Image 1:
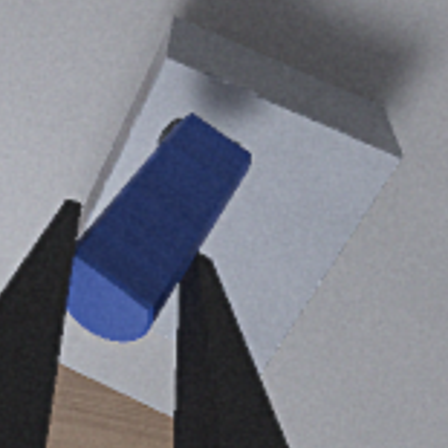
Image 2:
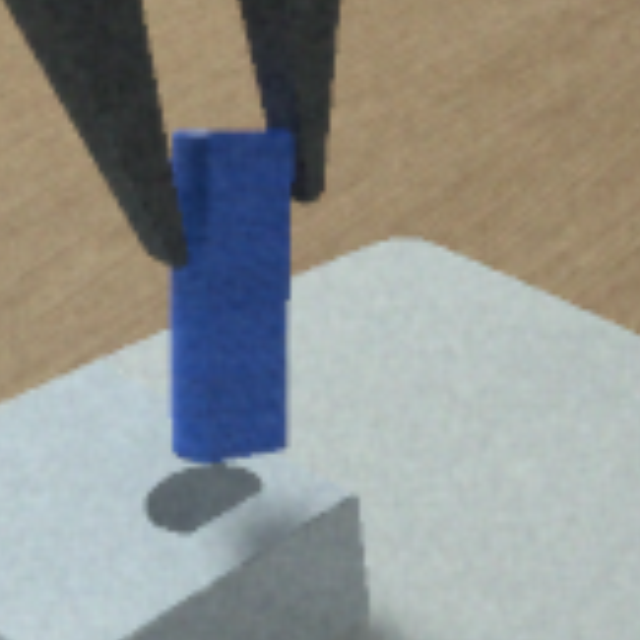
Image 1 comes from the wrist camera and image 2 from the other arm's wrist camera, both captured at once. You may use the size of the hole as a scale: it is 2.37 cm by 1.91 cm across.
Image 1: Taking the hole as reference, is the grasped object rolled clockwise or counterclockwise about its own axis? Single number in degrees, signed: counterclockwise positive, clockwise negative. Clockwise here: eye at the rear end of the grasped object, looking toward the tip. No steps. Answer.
-4

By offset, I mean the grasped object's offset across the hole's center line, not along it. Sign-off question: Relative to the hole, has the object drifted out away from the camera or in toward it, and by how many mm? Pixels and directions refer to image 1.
In toward the camera, 10 mm

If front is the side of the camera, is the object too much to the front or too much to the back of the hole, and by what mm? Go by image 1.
Too much to the front, 10 mm.

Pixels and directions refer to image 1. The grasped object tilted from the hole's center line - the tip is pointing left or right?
Right

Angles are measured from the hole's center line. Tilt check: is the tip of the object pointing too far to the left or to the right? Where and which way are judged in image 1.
right

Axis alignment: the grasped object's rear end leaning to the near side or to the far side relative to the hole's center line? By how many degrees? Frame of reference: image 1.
Far side, 2°

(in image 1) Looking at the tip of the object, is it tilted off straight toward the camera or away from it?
Toward

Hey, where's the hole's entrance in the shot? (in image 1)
(199, 151)

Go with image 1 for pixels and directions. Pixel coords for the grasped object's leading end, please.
(212, 147)

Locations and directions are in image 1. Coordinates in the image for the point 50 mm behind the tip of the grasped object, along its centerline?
(121, 271)

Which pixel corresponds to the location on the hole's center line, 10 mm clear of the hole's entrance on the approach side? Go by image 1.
(197, 170)

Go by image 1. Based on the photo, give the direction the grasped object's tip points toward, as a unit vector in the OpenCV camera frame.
[0.41, -0.36, 0.84]

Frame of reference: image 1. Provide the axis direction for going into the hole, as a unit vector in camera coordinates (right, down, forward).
[0.08, -0.37, 0.93]

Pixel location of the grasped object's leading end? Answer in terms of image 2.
(229, 451)

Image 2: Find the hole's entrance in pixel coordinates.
(204, 497)

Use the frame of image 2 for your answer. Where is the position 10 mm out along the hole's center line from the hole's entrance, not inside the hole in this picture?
(196, 454)

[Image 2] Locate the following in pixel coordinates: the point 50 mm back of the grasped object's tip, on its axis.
(231, 177)

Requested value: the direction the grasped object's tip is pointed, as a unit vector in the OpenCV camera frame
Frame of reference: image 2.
[-0.04, 0.93, 0.37]

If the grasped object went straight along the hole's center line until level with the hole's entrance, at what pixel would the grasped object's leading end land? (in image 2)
(240, 516)

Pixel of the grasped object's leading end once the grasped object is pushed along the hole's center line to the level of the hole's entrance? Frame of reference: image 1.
(213, 120)

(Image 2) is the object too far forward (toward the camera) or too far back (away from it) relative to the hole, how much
too far forward, 8 mm

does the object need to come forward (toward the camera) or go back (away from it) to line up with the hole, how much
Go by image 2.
back, 8 mm
